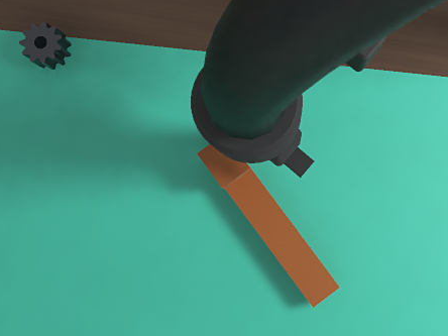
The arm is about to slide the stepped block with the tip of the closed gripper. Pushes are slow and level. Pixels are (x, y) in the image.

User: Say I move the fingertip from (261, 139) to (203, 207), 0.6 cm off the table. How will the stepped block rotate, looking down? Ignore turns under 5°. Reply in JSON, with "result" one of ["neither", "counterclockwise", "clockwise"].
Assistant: {"result": "counterclockwise"}
